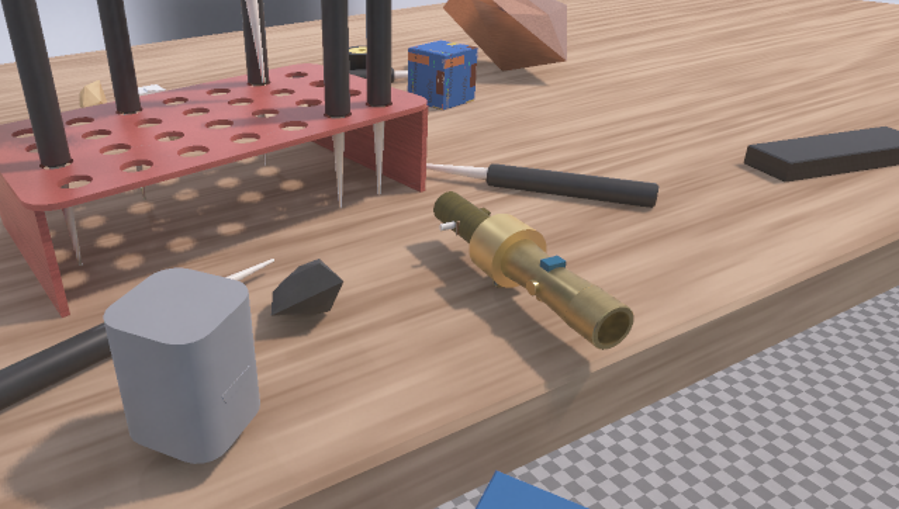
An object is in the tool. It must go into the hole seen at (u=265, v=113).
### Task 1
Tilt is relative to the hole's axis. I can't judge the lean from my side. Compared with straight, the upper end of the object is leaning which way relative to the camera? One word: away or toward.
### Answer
away

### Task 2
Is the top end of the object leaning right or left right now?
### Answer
Left

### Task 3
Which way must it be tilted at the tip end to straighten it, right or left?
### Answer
left

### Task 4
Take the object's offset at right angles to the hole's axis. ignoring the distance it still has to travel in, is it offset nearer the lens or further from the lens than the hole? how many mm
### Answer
further from the lens, 20.9 mm

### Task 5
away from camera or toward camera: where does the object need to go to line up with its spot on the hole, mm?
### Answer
toward camera, 20.9 mm
